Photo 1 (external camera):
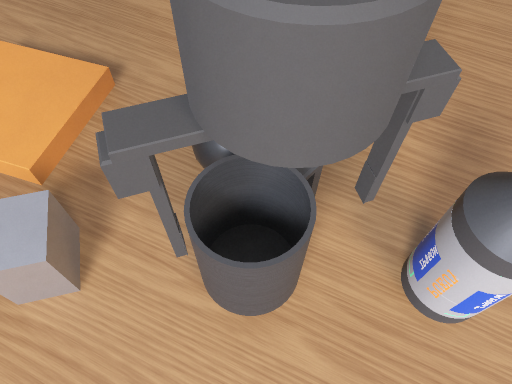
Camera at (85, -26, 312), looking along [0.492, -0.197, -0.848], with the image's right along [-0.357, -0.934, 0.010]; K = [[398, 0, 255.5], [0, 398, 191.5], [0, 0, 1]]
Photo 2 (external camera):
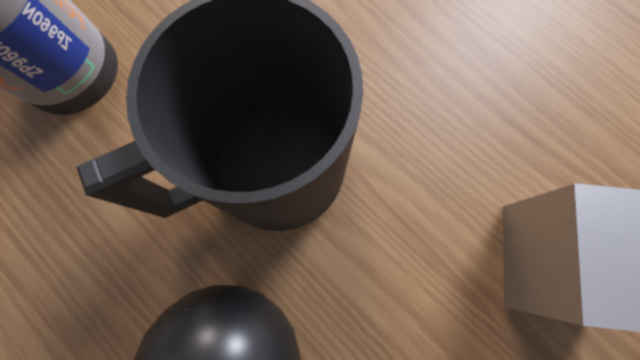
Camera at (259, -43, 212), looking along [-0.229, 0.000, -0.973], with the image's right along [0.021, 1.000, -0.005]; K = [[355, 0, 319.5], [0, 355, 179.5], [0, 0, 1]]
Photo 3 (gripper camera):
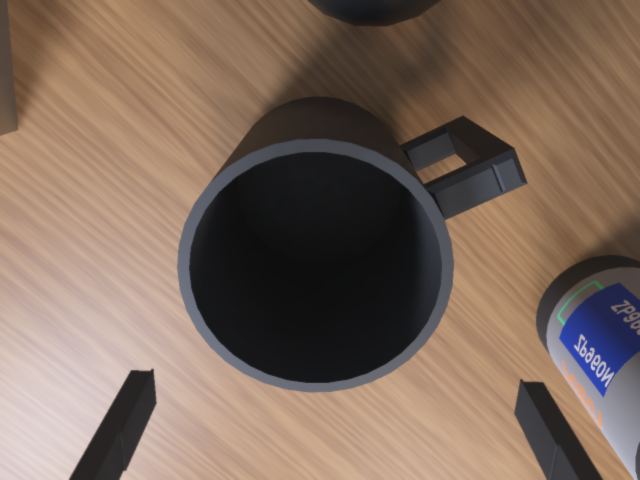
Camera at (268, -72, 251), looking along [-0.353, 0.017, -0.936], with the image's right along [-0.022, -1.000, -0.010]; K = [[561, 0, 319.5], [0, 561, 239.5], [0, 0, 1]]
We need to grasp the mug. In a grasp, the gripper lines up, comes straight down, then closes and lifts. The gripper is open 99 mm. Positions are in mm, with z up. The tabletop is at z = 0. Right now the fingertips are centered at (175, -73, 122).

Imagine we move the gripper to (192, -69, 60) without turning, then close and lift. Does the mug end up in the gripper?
Yes
